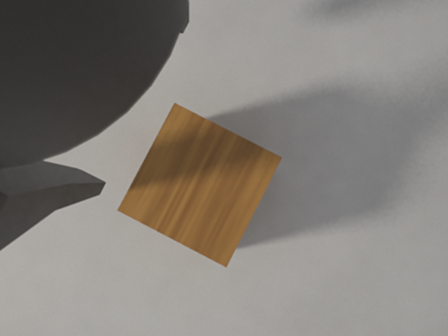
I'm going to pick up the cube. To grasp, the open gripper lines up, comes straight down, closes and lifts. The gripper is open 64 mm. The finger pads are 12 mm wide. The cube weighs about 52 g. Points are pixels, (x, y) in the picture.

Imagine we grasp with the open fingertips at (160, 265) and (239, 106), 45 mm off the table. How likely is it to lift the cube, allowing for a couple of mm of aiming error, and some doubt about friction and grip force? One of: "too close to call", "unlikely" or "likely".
too close to call
